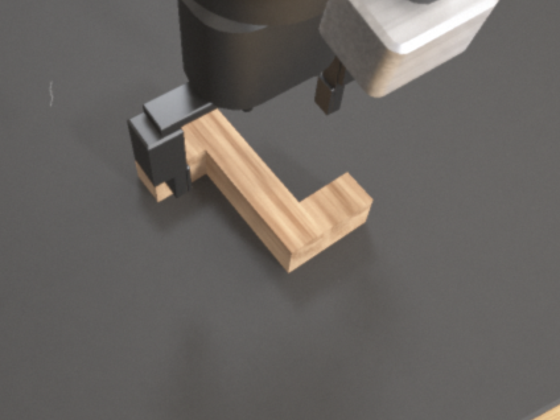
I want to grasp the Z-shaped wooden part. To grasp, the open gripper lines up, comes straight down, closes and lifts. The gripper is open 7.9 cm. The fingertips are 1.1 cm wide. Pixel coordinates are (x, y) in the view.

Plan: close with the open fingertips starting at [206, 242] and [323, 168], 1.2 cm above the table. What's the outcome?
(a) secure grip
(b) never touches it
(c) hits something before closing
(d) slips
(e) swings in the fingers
a
